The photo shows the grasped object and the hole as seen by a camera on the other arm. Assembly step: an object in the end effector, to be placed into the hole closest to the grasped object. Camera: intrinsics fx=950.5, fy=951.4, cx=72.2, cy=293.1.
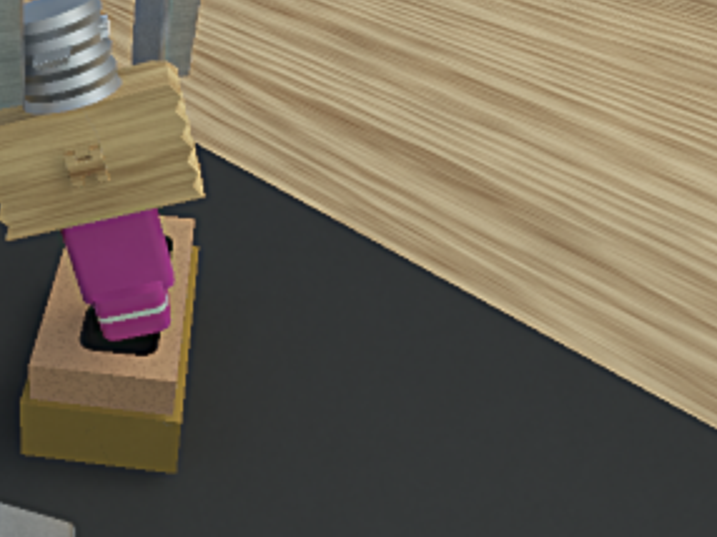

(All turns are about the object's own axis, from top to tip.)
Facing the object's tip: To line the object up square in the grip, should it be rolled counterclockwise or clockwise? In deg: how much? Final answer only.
clockwise, 33°

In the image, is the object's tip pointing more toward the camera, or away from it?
away
